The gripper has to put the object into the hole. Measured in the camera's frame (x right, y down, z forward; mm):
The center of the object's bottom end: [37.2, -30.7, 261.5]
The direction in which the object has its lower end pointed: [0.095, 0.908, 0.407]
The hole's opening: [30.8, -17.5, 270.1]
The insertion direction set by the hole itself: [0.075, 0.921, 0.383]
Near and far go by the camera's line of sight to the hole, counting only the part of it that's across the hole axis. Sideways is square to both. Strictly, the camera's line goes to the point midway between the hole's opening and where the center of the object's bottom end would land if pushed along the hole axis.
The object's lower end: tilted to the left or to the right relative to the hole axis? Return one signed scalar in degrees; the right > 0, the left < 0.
1

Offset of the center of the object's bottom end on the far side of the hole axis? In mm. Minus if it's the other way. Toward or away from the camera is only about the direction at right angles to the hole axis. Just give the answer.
-2.0

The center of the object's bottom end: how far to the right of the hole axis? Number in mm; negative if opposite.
7.7

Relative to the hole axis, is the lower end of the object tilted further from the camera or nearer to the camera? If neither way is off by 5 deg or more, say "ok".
ok
